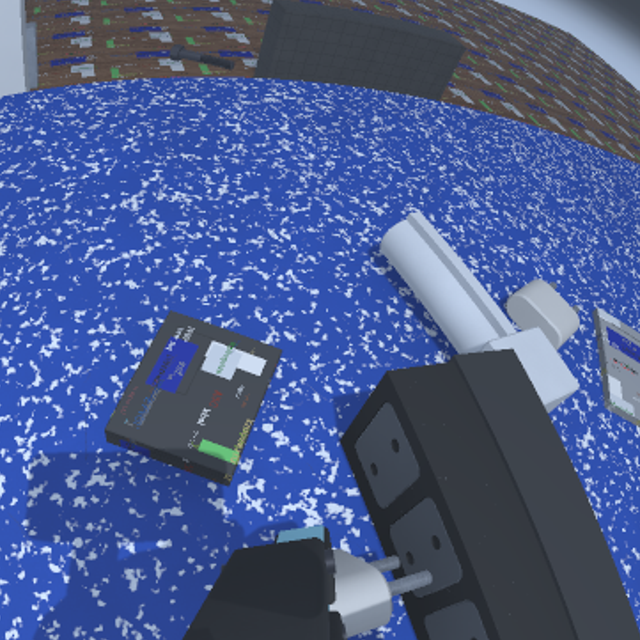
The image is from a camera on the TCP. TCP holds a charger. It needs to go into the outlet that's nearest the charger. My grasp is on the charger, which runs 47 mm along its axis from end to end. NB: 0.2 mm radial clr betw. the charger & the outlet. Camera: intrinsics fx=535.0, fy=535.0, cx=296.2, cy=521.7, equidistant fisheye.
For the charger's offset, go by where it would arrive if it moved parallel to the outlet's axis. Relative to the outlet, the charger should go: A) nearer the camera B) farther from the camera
A
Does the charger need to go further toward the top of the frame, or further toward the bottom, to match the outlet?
Further toward the top
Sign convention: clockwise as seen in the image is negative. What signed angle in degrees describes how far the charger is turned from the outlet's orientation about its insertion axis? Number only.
-30
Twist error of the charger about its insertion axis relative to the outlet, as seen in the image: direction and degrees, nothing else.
clockwise 30°
